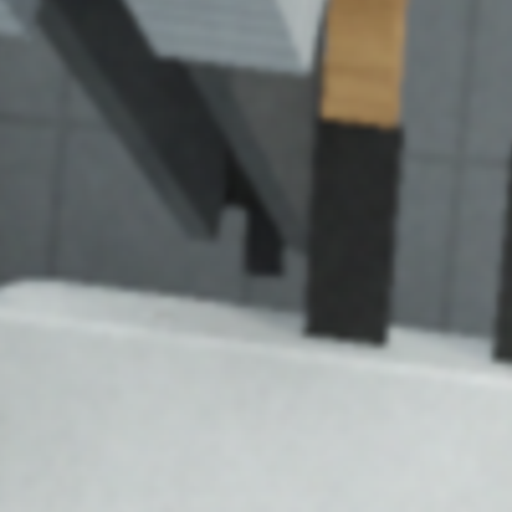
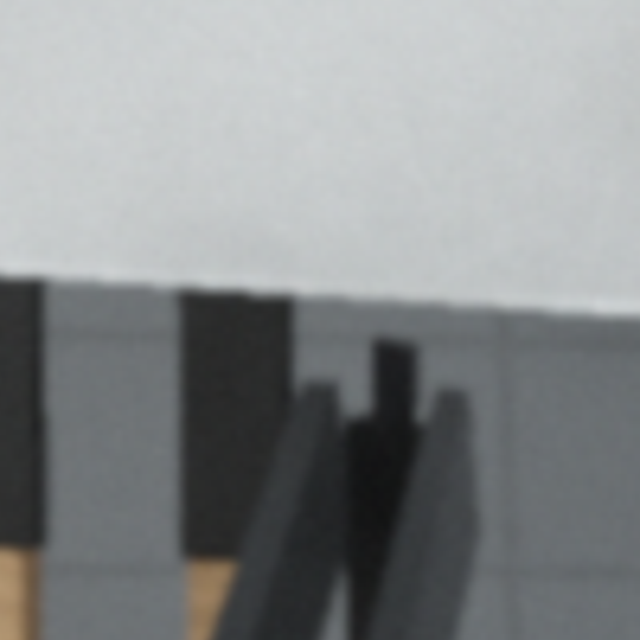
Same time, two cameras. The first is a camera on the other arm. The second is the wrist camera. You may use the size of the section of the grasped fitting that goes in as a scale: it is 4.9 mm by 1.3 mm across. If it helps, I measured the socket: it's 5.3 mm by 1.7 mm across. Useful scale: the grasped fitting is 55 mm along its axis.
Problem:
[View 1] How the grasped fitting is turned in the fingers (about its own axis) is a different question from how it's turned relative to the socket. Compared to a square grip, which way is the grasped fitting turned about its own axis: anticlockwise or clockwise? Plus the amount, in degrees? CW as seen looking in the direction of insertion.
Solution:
Hard to tell from this view: somewhere between 2° anticlockwise and 62° anticlockwise. A closer look or another angle would help.
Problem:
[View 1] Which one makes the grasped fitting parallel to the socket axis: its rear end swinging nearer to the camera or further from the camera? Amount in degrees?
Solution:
Unclear from this view: somewhere between 22° nearer and 7° further. A closer look or another angle would help.
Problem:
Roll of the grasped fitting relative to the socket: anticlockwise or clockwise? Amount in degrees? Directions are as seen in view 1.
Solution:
Can't tell exactly from this view: somewhere between 17° clockwise and 42° anticlockwise. A closer look or another angle would help.
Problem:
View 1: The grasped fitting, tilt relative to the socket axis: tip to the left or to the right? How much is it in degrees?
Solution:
Left, 1°
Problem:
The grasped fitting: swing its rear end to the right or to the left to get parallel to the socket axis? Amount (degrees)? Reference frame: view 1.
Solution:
Left, 1°
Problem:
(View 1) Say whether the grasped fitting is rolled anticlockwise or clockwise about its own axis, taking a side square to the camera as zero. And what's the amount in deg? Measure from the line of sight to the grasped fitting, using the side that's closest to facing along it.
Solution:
Hard to tell from this view: somewhere between 23° clockwise and 37° anticlockwise. A closer look or another angle would help.
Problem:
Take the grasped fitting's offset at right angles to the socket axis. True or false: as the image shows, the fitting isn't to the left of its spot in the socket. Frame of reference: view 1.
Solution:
True
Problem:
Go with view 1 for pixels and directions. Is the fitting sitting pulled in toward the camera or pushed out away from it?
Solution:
Pushed out away from the camera, 4.4 mm.
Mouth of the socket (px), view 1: (160, 315)
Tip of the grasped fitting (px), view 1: (262, 275)
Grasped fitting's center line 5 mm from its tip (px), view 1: (265, 236)
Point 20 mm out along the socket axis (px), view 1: (164, 149)
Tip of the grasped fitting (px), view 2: (394, 341)
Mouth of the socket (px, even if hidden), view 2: (485, 298)
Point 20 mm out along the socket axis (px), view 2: (479, 508)
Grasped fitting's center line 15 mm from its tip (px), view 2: (393, 489)
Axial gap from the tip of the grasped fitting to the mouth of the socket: 0.52 cm
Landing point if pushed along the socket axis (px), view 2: (395, 287)
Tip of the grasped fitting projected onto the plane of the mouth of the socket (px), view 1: (260, 316)
